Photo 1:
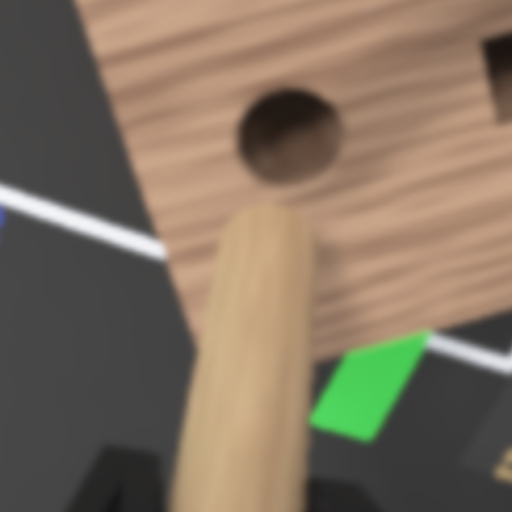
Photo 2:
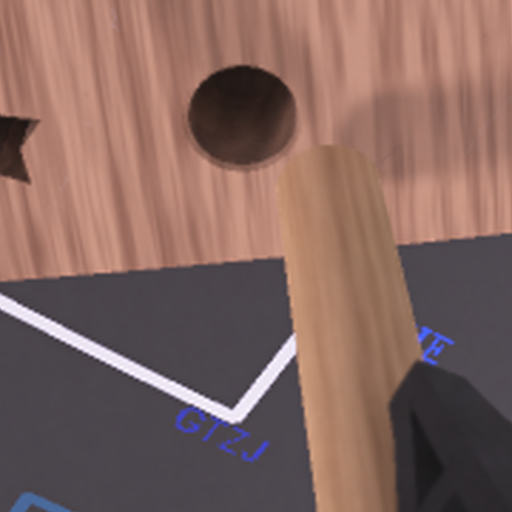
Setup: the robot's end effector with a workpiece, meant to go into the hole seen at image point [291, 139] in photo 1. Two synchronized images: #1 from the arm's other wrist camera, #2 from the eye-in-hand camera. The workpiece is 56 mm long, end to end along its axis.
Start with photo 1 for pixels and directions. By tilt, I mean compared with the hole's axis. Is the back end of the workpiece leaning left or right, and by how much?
Left, 8.1°

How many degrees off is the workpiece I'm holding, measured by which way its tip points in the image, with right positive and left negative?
8.1°

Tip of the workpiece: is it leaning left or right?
Right.

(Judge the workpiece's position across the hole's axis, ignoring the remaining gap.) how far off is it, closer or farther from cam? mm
farther, 9.5 mm

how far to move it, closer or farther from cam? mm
closer, 9.5 mm

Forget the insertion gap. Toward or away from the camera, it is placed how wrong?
Too far away from the camera

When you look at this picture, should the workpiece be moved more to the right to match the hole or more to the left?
right

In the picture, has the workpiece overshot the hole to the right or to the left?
It has overshot to the left.

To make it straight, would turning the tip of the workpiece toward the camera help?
No

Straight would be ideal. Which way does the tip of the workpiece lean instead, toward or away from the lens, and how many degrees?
Toward the lens, 2.5°

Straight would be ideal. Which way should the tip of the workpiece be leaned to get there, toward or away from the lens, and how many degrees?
Away from the lens, 2.5°
